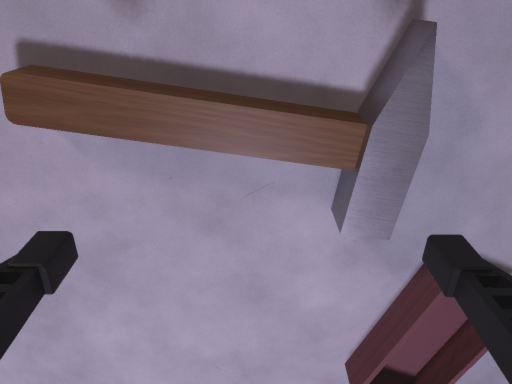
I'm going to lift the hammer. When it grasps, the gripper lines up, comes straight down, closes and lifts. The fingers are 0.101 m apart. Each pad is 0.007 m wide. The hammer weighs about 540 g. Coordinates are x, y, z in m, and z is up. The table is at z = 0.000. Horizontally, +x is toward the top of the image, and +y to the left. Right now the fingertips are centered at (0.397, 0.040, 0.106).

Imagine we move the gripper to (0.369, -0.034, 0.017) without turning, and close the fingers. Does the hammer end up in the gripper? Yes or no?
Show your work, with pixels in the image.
Open fingertips: (295, 189) and (484, 191)
Their height above the table: 0.017 m
Way in: clear.
The fingers overlap it by 0.010 m from their tips.
Width at the pads: 0.026 m
Once gripped, the pads press on it head-on.
Weight: about 540 g
Center of mass: (363, 150), 0.022 m horizontally from the middle of where it's gripped
The pads can hold that.
Answer: Yes
